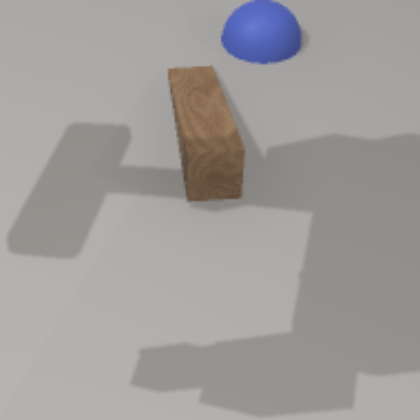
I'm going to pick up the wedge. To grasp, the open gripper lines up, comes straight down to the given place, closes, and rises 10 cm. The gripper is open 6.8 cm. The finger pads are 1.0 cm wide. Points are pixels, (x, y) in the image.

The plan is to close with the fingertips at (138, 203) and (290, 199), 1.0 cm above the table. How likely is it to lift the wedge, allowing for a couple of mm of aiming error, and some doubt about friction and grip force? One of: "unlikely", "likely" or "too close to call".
unlikely
